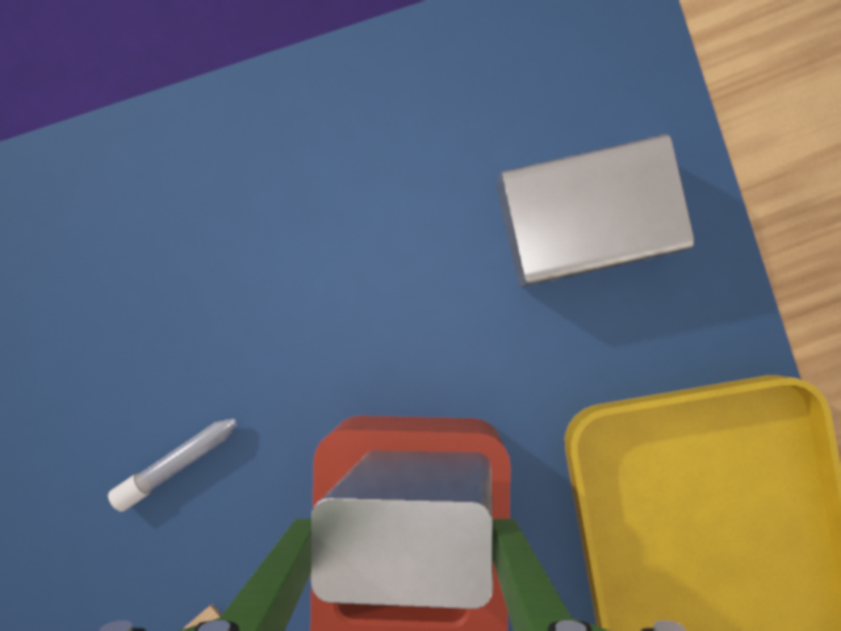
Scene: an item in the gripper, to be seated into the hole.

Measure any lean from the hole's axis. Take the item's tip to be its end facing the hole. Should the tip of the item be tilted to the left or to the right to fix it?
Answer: The tip should be tilted to the left.
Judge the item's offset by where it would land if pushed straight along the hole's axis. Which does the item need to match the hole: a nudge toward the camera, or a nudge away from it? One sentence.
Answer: It needs a nudge away from the camera.
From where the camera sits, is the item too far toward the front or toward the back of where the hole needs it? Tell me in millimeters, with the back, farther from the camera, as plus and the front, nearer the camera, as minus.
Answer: -36.5 mm
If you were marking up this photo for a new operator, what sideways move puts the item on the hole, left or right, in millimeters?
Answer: Left, 2.8 mm
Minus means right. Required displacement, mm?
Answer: 2.8 mm
